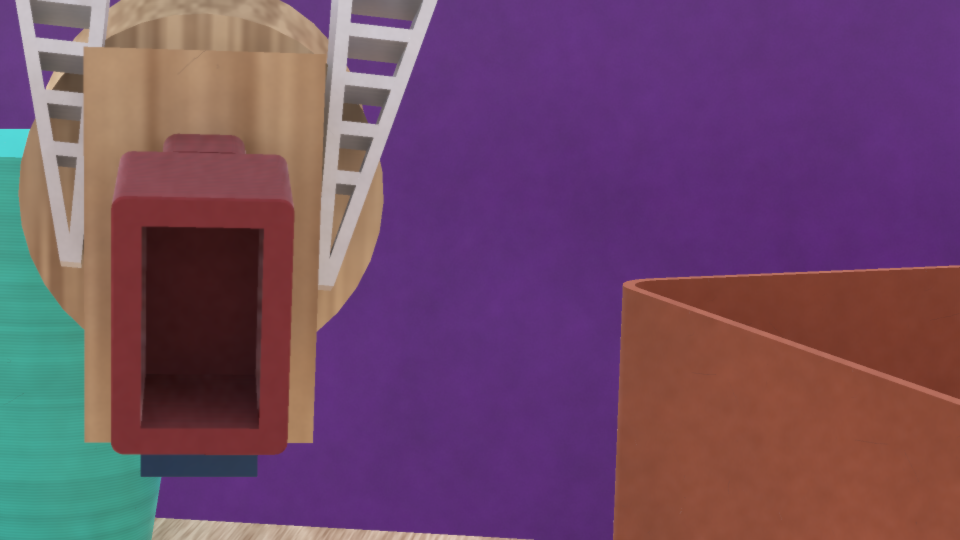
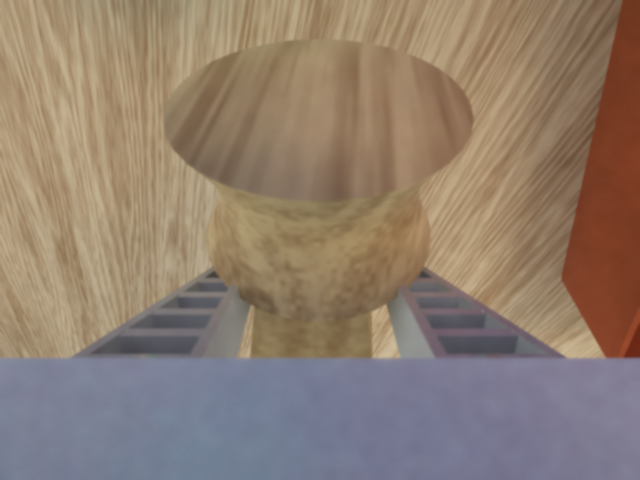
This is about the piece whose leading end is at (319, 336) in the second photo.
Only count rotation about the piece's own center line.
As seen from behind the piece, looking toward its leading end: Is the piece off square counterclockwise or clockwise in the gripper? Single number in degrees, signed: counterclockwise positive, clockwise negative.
-4.6
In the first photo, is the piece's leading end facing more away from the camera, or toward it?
Toward
